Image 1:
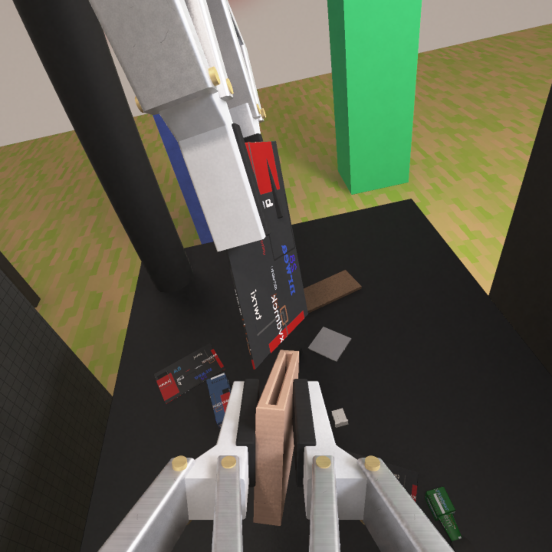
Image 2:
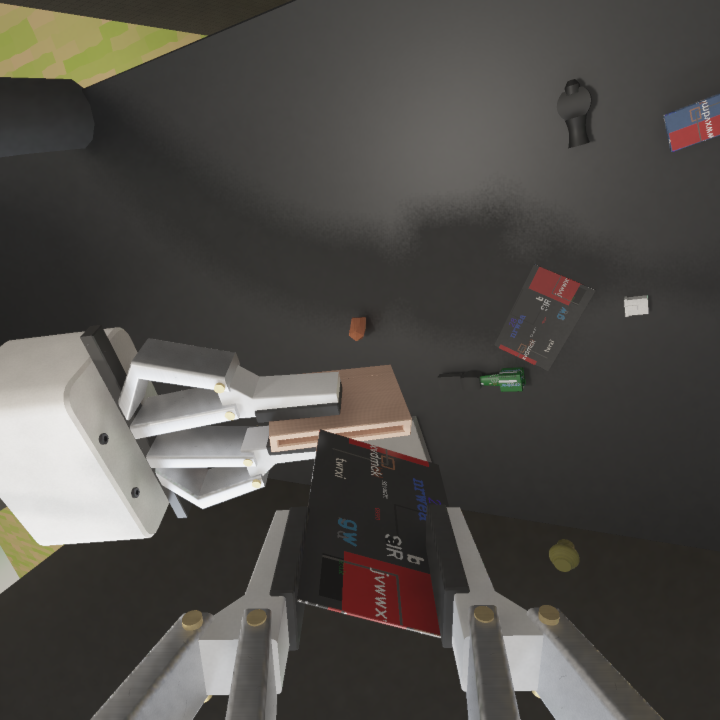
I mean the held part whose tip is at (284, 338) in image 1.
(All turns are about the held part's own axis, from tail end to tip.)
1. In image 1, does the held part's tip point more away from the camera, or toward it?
away
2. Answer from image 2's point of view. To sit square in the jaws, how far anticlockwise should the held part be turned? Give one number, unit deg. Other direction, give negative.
21
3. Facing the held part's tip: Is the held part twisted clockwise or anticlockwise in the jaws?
anticlockwise
